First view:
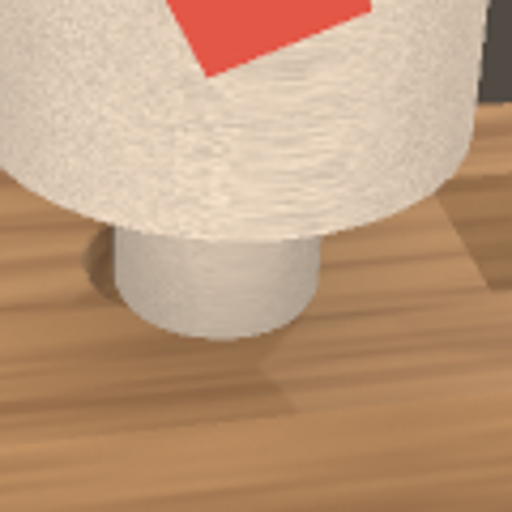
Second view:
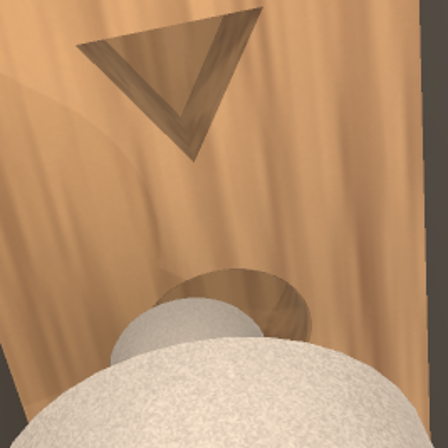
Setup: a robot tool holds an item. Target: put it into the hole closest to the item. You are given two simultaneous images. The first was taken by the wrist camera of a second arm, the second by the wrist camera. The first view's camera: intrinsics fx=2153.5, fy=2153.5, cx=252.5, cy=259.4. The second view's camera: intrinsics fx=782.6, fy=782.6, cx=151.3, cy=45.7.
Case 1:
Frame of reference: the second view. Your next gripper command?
Shift the item 6 mm right and 1 mm toward the camera. Then slide it straight in.
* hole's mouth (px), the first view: [194, 258]
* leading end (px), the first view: [215, 282]
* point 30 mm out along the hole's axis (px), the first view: [199, 43]
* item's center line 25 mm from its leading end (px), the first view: [223, 104]
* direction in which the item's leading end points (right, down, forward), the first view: [-0.05, 0.84, 0.55]
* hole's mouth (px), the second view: [225, 338]
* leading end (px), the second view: [187, 355]
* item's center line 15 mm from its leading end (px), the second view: [202, 437]
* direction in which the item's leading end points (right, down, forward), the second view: [-0.10, -0.43, 0.90]
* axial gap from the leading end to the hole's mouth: 0 mm
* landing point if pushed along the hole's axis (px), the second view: [187, 353]
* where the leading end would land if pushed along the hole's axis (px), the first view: [215, 285]
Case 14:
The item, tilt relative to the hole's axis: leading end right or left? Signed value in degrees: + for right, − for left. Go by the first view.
-1
